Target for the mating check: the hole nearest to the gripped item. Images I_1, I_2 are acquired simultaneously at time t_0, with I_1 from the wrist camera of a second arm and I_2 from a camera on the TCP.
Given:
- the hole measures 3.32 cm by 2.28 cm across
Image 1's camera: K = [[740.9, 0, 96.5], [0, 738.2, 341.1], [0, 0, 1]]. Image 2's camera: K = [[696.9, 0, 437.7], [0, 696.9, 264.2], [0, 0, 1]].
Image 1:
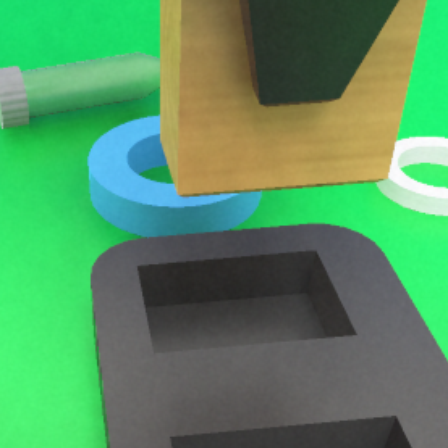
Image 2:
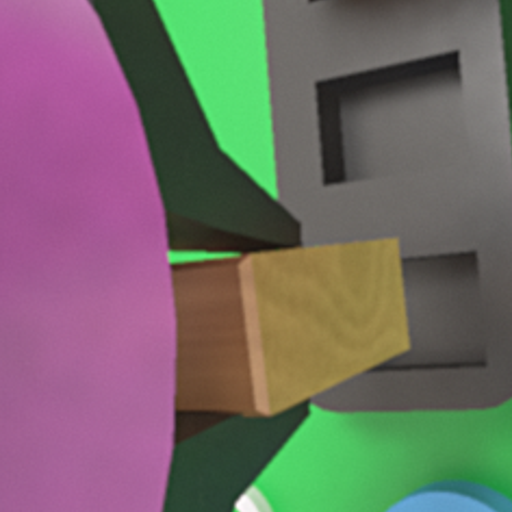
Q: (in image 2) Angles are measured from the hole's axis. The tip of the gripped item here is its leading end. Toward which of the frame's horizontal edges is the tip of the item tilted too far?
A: Toward the top edge

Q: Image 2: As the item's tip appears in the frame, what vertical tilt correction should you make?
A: Tip tilted down

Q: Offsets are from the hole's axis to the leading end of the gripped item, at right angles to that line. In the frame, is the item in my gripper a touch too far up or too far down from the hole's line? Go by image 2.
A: up

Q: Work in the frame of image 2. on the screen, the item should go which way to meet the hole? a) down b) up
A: a

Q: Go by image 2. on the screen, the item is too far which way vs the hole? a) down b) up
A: b
